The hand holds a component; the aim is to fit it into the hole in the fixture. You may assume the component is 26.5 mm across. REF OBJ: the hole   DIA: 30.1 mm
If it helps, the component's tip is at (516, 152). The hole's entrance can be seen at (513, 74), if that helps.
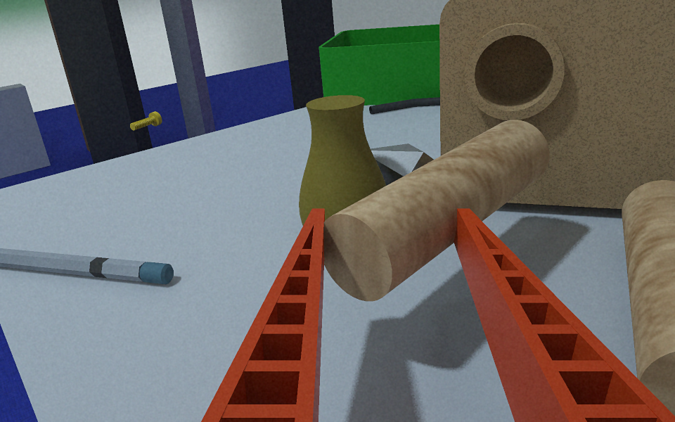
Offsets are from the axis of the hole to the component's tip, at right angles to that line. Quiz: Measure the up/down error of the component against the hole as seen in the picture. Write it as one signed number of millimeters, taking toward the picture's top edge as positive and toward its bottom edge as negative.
-27.5 mm
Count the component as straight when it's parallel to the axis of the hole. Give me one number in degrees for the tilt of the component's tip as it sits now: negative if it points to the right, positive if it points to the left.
-23°
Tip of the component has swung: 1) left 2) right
2
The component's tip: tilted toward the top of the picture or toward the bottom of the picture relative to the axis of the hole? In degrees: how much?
2 deg up
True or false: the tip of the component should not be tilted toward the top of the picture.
True
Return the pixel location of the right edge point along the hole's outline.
(552, 76)
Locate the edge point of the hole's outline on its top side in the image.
(518, 35)
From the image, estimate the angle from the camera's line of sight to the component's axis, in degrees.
30
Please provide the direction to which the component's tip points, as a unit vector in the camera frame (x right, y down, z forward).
[0.66, -0.36, 0.66]
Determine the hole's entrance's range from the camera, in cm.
23.6 cm
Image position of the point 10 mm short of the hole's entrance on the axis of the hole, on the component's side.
(511, 79)
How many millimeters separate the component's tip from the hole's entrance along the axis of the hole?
Hard to tell when looking along the axis: about 9 to 34 mm. A side view would settle it.
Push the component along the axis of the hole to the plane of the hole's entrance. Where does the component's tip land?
(518, 141)
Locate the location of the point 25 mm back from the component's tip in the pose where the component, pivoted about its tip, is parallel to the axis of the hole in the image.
(513, 175)
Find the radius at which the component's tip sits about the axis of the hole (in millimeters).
28.1
